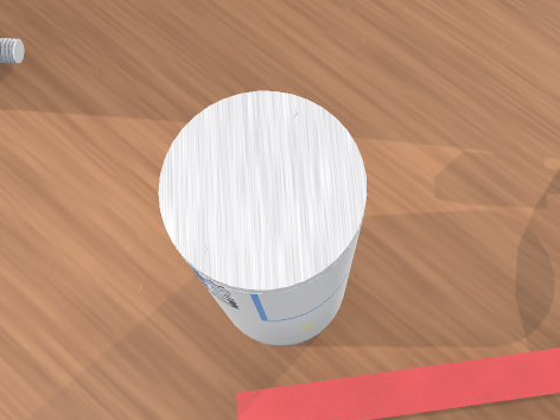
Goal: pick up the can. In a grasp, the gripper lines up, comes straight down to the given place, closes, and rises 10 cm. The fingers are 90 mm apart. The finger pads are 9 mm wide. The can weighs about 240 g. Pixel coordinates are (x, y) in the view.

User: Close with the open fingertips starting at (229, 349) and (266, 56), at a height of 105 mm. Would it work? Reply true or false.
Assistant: true
